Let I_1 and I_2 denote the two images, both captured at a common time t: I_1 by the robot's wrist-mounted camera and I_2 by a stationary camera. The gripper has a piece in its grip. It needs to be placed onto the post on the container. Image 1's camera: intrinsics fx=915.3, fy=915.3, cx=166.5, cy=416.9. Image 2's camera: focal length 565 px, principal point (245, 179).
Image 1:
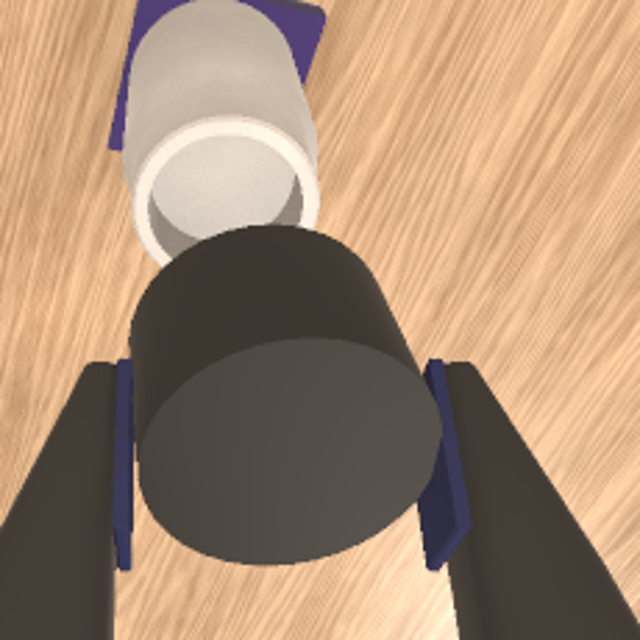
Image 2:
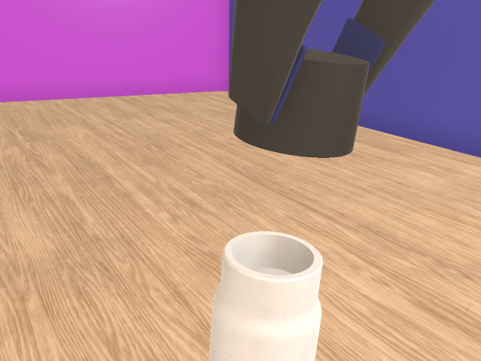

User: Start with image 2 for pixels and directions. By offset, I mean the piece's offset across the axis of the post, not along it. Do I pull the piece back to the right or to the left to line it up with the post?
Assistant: left
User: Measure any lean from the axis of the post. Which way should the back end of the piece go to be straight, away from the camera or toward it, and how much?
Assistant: Toward the camera, 3 degrees.
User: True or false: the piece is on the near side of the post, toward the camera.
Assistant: False
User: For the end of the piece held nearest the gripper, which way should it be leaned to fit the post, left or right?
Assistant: left
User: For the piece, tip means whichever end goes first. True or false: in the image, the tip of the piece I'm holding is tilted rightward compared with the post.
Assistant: False
